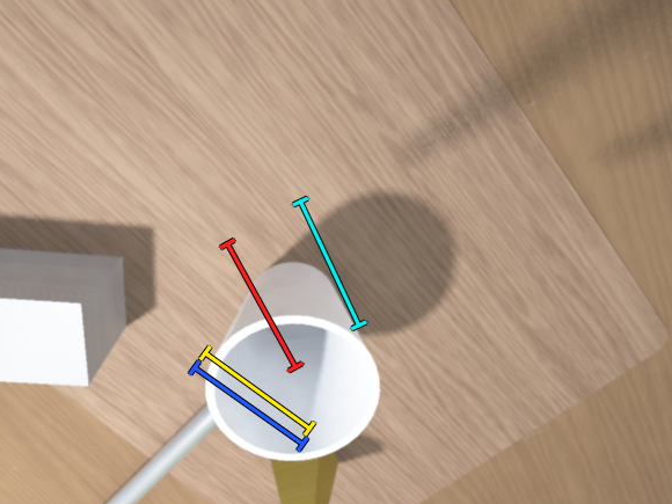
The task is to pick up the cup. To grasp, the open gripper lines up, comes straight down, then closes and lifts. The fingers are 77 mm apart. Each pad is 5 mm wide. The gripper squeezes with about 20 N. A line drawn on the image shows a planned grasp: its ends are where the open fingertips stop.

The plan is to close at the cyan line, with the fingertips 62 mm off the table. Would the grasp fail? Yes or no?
Yes
